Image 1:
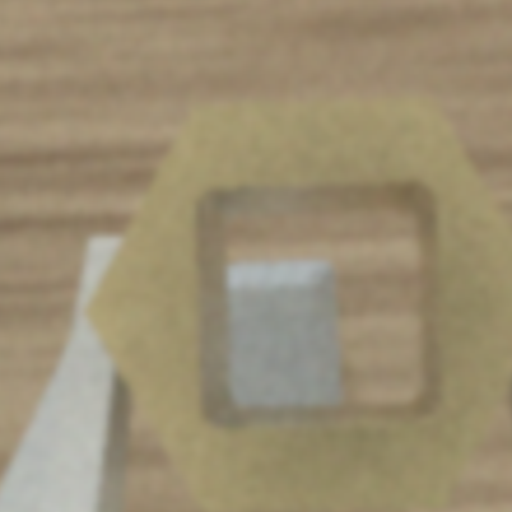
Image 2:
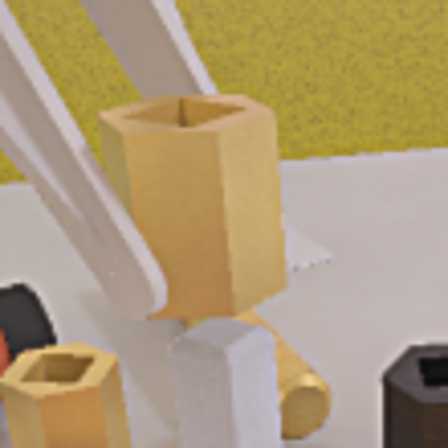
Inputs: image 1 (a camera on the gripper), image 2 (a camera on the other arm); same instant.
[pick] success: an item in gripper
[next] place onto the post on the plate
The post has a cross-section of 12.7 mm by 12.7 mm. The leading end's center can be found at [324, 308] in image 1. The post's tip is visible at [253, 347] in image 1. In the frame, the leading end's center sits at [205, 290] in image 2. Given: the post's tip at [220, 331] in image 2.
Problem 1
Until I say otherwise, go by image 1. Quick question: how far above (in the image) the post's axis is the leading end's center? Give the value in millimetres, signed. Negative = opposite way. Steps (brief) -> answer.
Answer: Leading end at [324, 308], post at [253, 347]
Gap along the axis ≈ 9.8 mm
Pushed straight on, it lands at [321, 313]
Its miss has a component of 33.8 px toward the top of the picture
Scale that way ≈ 13.5 px/mm
Offset = 33.8 / 13.5 = 2.5 mm
Final answer: 2.5
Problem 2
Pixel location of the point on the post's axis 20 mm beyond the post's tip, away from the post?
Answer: [248, 342]
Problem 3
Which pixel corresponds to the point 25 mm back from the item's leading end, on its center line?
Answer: [318, 305]
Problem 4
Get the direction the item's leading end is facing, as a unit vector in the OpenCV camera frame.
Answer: [0.04, 0.04, 1.00]
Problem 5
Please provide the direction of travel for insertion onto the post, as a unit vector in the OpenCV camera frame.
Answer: [0.01, 0.07, 1.00]
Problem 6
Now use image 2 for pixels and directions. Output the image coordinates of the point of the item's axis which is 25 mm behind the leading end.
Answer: [187, 127]
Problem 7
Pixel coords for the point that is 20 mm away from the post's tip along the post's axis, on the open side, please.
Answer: [208, 213]
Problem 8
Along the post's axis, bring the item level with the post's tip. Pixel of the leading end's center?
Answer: [211, 347]
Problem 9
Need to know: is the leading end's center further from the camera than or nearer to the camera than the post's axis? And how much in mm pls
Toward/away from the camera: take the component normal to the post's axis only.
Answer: Nearer, 5.4 mm
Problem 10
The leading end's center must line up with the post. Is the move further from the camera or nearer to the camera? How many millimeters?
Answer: Further, 5.4 mm
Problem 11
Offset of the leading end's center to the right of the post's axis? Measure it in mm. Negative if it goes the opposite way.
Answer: -1.7
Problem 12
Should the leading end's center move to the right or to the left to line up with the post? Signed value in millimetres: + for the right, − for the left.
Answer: 1.7
